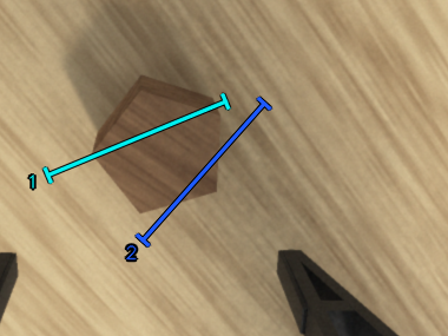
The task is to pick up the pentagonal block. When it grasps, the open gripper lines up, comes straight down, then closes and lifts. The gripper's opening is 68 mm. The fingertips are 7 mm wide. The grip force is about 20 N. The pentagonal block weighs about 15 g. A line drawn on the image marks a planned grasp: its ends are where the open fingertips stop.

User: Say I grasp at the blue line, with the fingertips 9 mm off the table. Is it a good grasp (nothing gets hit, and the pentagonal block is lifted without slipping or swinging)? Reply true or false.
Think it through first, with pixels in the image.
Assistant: Open fingertips: [142, 240] and [264, 103]
Way in: clear.
The fingers overlap it by 11 mm from their tips.
They only catch its edge, so the first finger pushes it aside.
Answer: false
